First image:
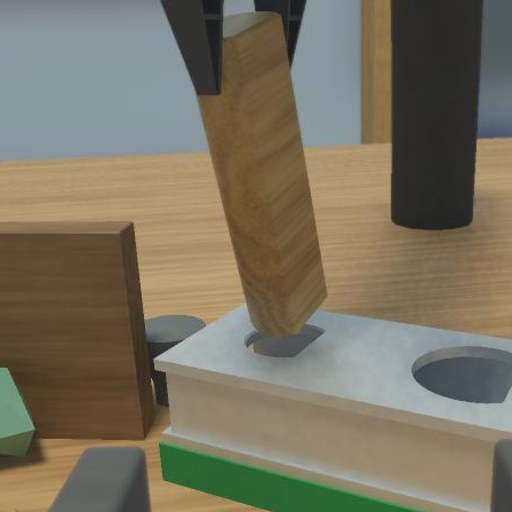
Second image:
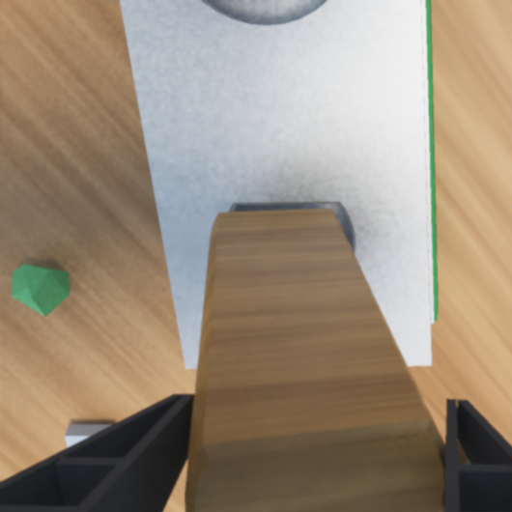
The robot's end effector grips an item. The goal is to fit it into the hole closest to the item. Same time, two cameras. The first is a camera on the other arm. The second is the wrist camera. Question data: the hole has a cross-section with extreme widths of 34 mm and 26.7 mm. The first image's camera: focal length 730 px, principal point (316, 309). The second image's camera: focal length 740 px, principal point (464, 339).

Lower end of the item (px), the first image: (291, 313)
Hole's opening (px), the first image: (287, 339)
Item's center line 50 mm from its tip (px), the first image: (269, 200)
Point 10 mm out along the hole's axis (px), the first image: (286, 316)
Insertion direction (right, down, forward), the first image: [0.02, 0.94, 0.35]
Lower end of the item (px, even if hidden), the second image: (278, 245)
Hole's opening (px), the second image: (290, 240)
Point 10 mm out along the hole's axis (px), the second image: (283, 251)
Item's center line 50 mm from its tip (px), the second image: (291, 318)
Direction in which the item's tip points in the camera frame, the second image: [-0.27, -0.40, 0.87]
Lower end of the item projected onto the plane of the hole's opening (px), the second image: (286, 233)
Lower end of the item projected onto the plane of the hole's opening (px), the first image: (292, 339)

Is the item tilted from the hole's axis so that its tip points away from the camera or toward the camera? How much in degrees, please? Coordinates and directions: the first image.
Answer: Away, 13°

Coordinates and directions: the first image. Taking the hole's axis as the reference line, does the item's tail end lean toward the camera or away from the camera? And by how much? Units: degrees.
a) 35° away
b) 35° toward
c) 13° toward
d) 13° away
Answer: c

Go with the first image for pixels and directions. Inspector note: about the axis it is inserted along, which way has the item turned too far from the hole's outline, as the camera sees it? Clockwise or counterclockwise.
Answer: clockwise

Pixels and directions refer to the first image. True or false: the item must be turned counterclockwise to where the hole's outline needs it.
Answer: True

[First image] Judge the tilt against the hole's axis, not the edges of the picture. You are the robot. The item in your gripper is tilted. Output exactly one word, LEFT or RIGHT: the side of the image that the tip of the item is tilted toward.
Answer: RIGHT

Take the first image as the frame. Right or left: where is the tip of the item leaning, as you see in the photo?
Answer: right

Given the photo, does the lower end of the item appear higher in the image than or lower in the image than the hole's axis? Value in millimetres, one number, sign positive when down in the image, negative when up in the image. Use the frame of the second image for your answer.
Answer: -1.9
